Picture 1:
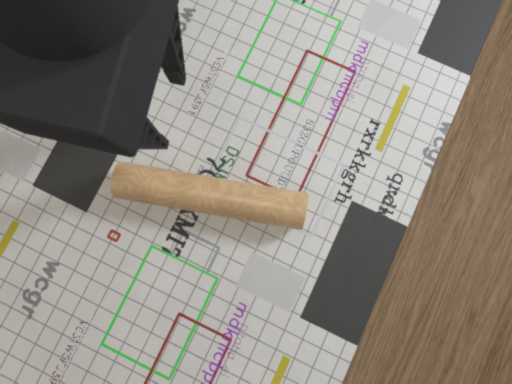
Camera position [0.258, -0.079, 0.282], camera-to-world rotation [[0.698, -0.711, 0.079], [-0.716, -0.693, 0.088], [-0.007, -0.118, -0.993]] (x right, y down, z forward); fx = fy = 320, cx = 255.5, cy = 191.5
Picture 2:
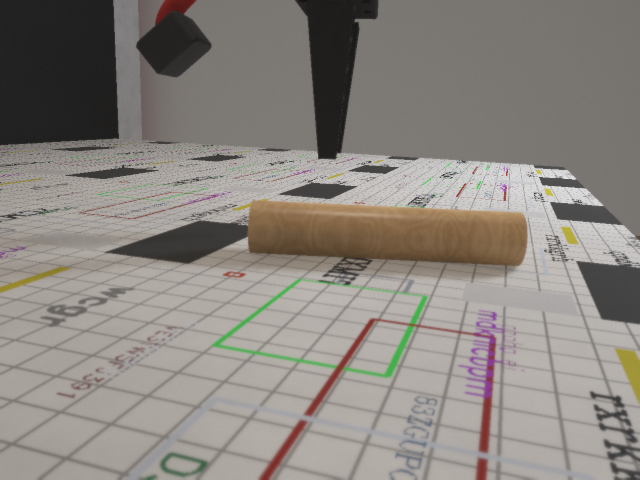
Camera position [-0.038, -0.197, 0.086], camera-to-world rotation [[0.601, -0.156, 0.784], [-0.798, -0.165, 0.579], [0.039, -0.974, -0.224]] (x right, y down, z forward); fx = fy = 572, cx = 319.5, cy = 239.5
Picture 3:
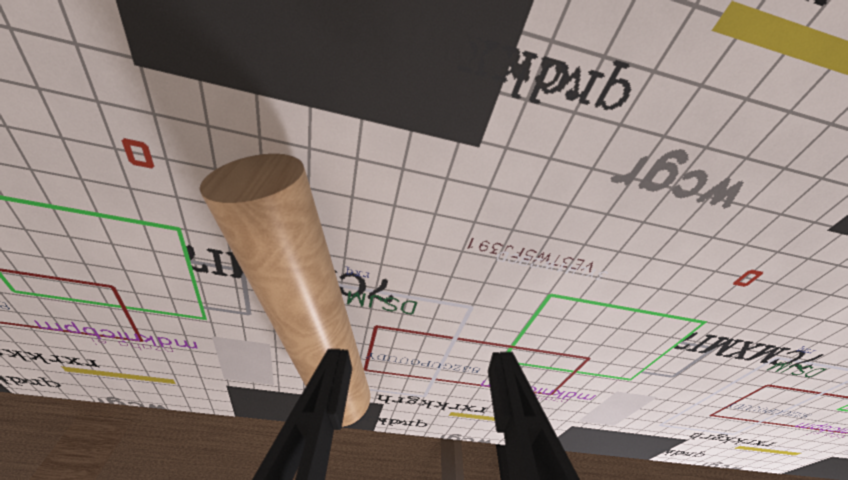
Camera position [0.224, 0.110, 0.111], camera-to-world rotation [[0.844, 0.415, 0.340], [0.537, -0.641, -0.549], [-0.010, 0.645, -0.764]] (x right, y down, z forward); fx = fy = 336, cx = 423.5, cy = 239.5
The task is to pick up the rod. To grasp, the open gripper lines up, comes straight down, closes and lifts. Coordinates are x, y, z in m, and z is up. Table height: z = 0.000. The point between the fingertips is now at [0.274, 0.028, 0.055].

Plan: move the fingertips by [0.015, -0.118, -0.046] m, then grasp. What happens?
It's held firmly, and lifts cleanly.

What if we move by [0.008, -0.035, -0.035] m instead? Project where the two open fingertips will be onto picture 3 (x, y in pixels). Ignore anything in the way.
[347, 327] and [442, 329]

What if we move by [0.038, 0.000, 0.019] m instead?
[455, 451] and [595, 454]

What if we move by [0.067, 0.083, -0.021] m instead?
[693, 233] and [841, 236]
